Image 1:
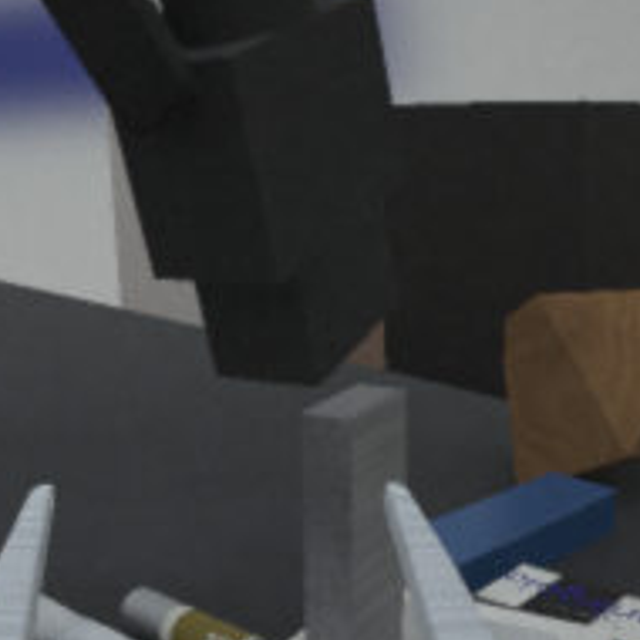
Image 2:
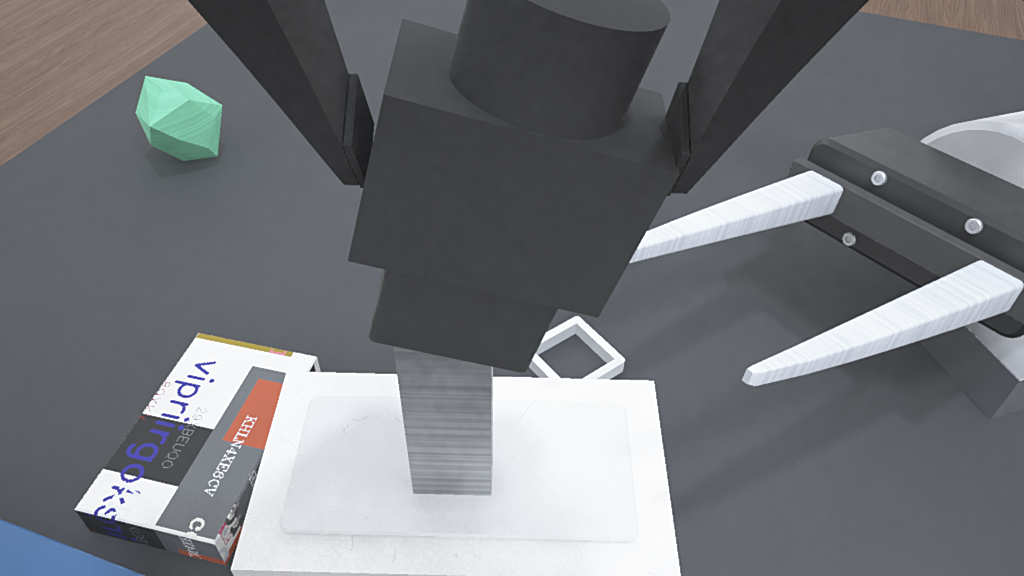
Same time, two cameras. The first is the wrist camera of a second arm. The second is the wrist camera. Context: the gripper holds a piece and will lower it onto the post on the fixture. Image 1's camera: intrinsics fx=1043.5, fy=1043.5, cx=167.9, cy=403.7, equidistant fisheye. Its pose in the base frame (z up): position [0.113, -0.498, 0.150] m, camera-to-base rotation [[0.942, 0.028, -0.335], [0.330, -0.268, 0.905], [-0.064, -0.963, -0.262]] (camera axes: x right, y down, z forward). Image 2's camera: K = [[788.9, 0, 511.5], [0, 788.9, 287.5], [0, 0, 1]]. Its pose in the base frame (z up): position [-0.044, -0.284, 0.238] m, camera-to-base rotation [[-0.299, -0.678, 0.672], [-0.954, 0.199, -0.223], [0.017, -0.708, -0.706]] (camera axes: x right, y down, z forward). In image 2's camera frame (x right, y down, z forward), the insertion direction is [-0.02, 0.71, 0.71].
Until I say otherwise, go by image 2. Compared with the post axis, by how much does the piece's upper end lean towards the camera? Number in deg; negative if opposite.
+2
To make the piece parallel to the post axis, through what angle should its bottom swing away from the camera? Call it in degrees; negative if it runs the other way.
-2
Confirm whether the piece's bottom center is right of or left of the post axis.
Right
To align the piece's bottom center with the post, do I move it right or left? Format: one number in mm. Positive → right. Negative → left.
-2.1
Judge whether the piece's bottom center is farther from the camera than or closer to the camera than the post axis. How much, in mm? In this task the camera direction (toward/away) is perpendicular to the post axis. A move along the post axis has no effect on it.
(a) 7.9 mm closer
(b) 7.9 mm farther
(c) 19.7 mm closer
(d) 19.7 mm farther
a
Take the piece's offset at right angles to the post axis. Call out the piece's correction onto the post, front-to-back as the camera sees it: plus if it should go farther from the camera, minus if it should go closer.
+7.9 mm
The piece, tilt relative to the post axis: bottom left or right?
Left
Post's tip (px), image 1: (355, 401)
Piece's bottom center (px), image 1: (310, 338)
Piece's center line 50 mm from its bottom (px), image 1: (257, 80)
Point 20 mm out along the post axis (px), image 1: (352, 297)
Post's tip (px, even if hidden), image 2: (443, 331)
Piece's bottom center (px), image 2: (452, 319)
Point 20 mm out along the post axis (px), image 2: (440, 270)
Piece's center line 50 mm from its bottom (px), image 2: (519, 139)
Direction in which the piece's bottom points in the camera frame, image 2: [-0.29, 0.67, 0.68]
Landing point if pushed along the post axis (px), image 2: (454, 355)
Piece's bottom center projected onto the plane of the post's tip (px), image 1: (312, 400)
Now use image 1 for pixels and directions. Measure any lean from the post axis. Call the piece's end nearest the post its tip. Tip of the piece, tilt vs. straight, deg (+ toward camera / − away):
-14°
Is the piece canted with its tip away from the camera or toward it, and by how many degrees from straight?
Tip away from the camera, 14°
